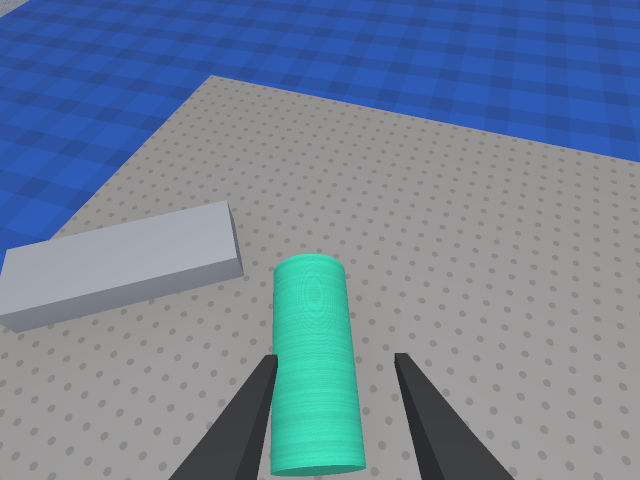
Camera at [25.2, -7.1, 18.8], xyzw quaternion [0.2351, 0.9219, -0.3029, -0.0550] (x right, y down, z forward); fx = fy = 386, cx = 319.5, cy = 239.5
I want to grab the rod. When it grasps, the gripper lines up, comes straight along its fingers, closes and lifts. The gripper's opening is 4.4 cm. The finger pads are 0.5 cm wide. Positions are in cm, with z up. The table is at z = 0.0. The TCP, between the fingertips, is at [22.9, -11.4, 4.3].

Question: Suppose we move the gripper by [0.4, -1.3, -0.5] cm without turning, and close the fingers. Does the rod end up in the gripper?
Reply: No.

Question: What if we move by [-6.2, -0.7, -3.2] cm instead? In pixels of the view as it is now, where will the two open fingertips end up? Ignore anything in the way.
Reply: [394, 309] and [484, 307]

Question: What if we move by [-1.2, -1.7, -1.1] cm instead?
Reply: [291, 321] and [393, 319]
